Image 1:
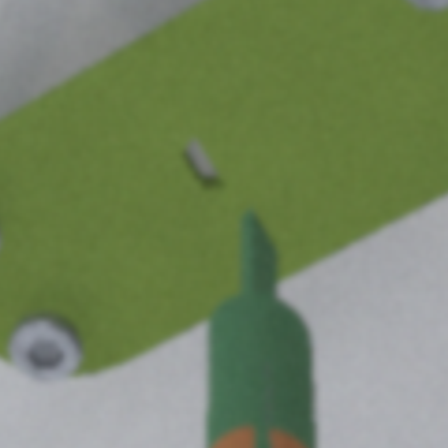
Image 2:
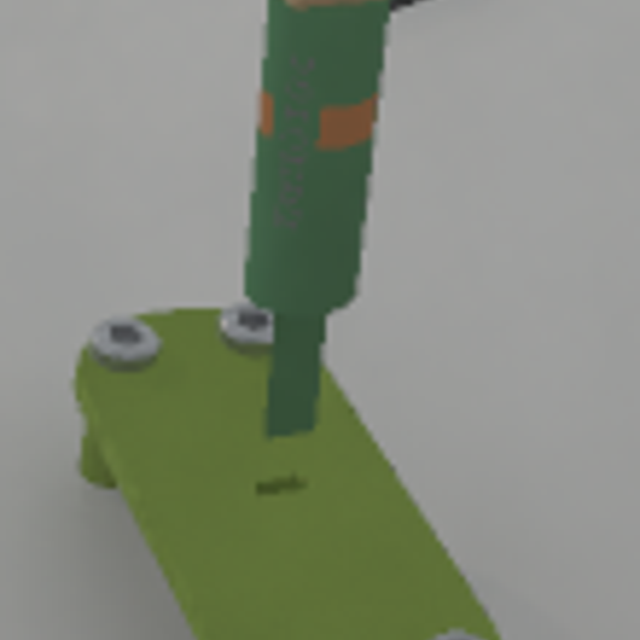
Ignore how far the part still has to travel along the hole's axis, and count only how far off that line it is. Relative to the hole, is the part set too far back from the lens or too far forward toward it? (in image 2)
Too far forward toward the lens, 4 mm.

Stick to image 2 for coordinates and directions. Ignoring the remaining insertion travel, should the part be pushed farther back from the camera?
Yes.

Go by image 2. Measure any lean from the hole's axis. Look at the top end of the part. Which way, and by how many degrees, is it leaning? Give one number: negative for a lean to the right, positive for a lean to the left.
+4.5°

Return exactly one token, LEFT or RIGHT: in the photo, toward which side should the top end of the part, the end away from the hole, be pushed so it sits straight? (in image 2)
RIGHT

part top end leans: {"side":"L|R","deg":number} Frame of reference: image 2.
{"side":"L","deg":4.5}
